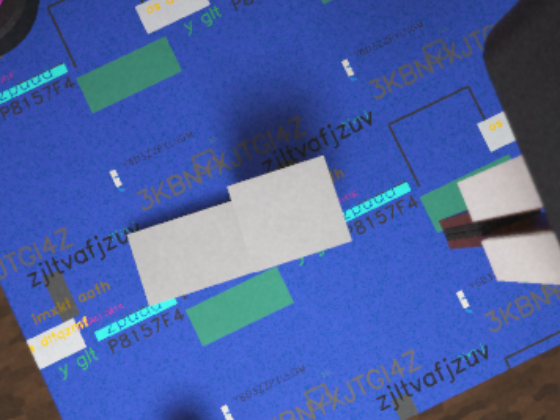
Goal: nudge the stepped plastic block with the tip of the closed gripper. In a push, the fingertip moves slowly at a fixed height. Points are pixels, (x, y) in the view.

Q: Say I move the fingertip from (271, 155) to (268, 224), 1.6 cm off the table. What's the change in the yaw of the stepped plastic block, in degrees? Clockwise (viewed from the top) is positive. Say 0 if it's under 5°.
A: 0

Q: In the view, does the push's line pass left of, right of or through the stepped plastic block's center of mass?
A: Through it

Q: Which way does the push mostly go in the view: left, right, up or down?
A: down
